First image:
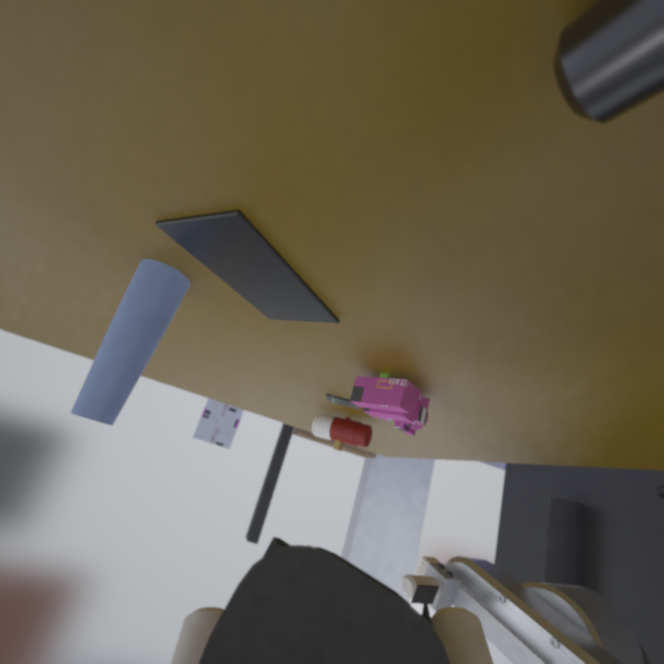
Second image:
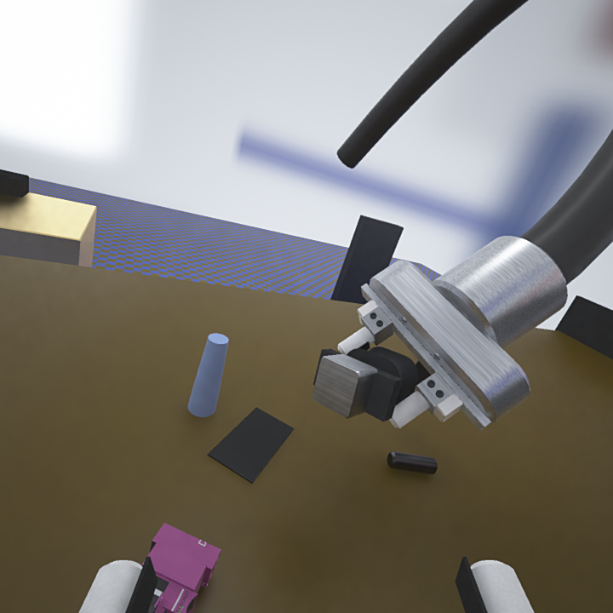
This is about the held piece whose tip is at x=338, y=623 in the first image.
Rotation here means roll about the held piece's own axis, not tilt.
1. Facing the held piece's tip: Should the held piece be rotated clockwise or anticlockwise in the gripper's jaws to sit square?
clockwise
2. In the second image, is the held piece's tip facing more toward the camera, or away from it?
toward
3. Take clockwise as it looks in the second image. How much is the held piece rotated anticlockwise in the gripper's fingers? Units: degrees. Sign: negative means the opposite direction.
28.7
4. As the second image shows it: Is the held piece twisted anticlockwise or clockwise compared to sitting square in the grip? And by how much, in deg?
anticlockwise, 28.7°
